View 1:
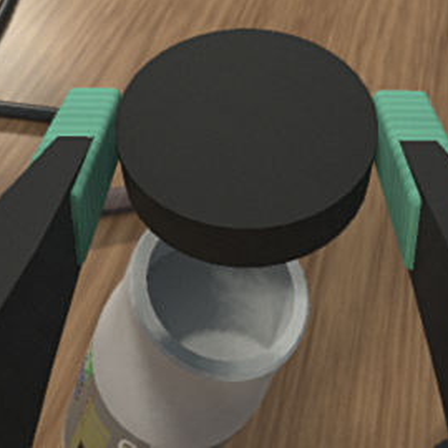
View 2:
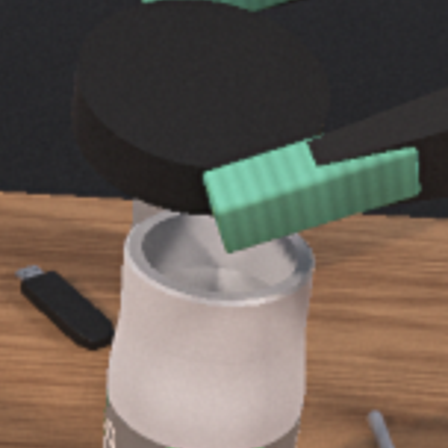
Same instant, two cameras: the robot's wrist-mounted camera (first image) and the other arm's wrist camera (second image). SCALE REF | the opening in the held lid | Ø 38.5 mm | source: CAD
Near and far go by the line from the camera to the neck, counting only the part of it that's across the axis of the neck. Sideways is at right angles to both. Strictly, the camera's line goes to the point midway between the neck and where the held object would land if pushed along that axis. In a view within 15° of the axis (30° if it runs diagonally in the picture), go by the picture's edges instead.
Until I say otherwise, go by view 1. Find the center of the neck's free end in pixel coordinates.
(222, 282)
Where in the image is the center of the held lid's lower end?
(246, 157)
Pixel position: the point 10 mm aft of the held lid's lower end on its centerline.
(246, 119)
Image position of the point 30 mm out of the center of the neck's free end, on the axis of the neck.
(271, 197)
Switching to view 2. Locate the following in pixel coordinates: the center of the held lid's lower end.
(193, 127)
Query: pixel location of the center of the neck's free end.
(219, 250)
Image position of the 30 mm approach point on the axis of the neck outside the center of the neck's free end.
(235, 106)
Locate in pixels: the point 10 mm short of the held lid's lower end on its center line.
(202, 83)
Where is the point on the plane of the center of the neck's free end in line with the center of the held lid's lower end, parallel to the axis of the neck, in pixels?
(181, 264)
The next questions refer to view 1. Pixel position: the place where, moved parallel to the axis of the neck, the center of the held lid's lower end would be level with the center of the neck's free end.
(204, 239)
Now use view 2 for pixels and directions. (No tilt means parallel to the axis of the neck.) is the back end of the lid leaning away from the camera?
no
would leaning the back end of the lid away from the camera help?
yes
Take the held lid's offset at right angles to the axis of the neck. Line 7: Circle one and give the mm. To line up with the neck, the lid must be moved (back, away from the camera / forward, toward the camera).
Back, away from the camera, 7 mm
